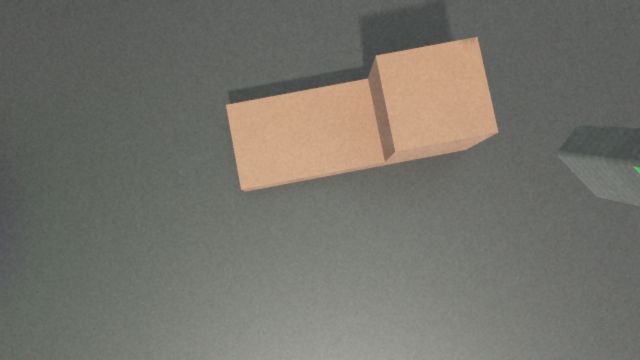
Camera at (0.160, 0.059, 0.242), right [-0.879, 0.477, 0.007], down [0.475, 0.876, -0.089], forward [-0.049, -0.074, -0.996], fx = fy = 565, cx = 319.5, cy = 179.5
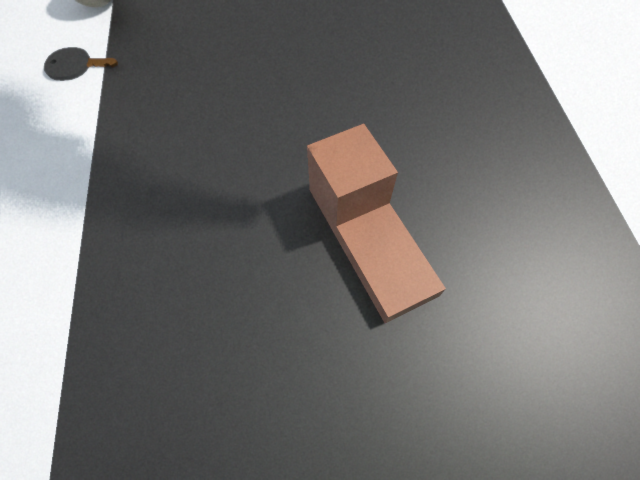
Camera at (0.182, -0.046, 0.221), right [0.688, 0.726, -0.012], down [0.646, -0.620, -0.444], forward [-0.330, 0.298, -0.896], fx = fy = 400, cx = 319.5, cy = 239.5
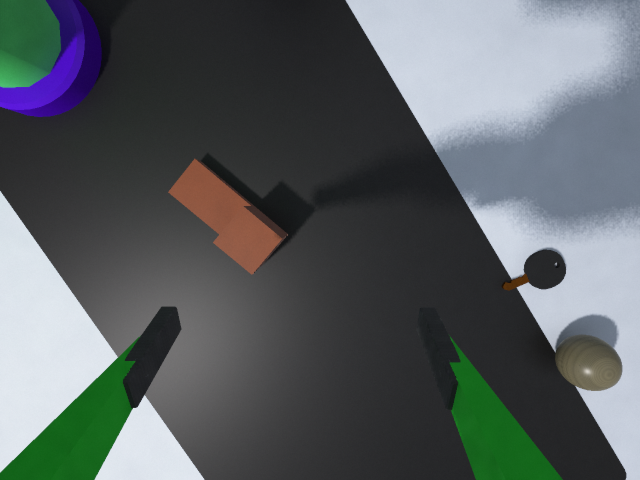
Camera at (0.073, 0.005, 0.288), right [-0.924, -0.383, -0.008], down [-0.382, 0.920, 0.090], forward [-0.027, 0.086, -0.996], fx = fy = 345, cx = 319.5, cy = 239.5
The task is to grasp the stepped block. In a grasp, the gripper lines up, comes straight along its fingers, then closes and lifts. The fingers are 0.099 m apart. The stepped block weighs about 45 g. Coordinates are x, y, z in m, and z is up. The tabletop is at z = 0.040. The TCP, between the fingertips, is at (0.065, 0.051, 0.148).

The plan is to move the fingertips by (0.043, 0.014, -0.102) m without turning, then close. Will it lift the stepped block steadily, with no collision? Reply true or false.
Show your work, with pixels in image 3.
Open fingertips: (175, 267) and (314, 268)
Their height above the table: 0.006 m
Way in: clear.
The fingers overlap it by 0.010 m from their tips.
They meet a corner or a slope.
That's too steep for friction to hold.
Answer: false
